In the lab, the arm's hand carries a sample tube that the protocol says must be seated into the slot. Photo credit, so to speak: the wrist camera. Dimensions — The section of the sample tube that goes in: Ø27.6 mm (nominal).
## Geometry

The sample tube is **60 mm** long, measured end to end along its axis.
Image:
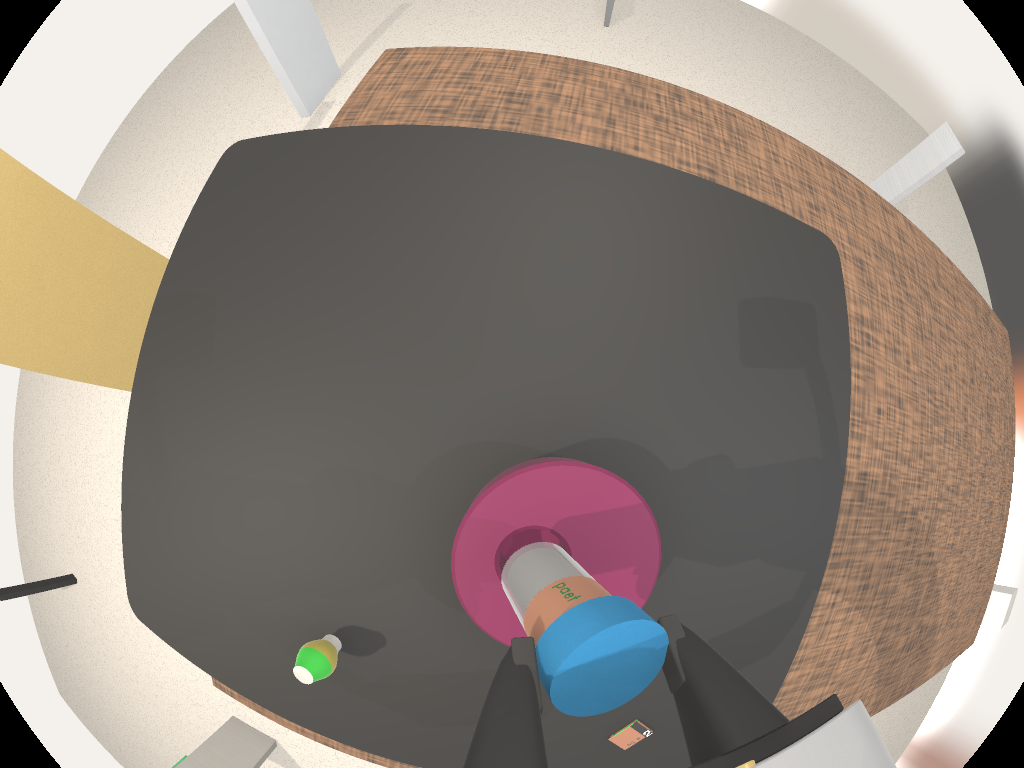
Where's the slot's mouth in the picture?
(533, 562)

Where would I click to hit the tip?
(536, 573)

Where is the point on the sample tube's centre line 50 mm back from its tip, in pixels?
(596, 651)

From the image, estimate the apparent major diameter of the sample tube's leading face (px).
65 px

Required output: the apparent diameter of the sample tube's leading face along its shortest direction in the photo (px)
53 px

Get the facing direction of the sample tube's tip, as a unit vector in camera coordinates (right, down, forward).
[-0.26, 0.02, 0.97]

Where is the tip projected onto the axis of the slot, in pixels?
(536, 576)

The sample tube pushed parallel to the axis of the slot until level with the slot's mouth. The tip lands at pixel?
(533, 559)

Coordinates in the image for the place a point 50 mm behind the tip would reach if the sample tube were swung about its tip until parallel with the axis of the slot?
(550, 640)

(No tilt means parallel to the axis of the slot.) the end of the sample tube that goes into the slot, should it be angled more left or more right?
right

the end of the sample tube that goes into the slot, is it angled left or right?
left

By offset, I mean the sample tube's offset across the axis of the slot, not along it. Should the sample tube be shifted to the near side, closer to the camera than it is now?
No

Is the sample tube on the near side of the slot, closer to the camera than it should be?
Yes

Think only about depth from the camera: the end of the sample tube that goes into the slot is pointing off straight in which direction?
Toward the camera
